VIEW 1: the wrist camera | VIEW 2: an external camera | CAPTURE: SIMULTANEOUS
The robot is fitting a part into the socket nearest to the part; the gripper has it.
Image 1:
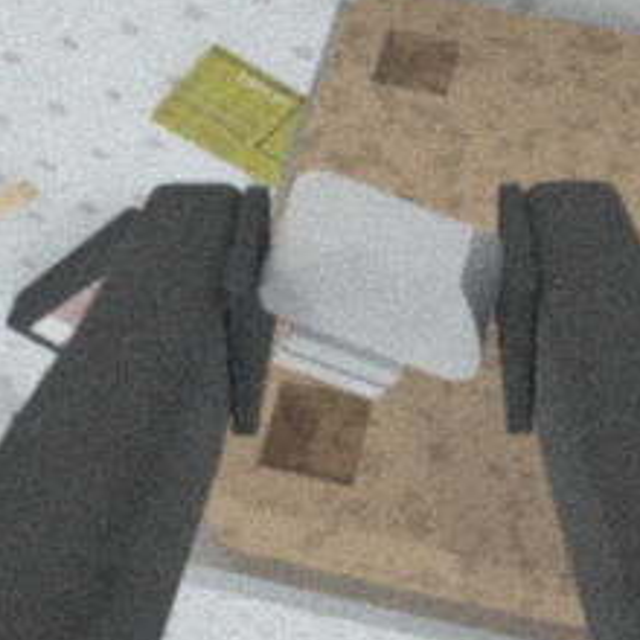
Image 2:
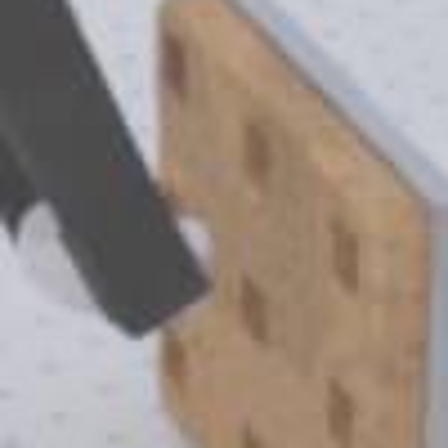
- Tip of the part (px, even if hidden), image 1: (339, 332)
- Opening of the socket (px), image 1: (316, 431)
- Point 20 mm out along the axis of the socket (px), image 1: (319, 337)
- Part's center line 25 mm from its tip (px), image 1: (407, 247)
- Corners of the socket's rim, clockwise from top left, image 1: (281, 379), (374, 399), (352, 487), (255, 465)
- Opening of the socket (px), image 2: (345, 255)
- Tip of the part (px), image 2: (200, 267)
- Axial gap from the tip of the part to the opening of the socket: 23 mm
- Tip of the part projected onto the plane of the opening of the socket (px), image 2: (339, 244)
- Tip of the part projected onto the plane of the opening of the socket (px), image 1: (333, 442)
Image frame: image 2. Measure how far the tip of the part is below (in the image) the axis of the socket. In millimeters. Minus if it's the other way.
-2
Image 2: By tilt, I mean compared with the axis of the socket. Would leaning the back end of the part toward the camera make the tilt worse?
No
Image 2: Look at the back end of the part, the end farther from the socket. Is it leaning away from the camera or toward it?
Away
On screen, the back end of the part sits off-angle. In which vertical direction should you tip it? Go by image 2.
Down
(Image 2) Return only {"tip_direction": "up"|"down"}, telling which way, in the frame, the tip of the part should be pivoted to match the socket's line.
{"tip_direction": "up"}
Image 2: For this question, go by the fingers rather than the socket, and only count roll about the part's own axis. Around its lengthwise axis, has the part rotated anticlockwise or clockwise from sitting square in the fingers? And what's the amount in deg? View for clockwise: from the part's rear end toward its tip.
Clockwise, 17°
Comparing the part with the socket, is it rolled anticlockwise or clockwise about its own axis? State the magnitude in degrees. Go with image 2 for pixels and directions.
Clockwise, 3°
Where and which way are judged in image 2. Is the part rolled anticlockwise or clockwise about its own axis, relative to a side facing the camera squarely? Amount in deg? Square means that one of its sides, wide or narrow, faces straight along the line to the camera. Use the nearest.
Can't tell exactly from this view: probably between 33° clockwise and 2° clockwise. I'd look again from closer, or from another side.
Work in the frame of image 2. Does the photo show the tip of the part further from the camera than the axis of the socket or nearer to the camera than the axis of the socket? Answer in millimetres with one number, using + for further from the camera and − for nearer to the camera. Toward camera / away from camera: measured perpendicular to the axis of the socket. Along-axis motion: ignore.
2
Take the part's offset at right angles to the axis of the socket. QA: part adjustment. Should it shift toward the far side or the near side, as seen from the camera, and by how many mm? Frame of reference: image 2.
Near side, 2 mm
